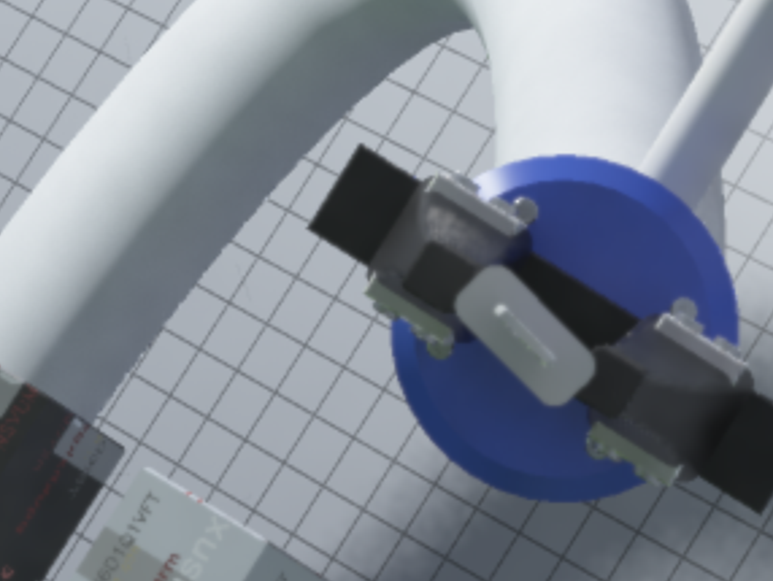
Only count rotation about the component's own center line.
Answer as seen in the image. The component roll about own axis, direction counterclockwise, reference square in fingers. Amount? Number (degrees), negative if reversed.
-13
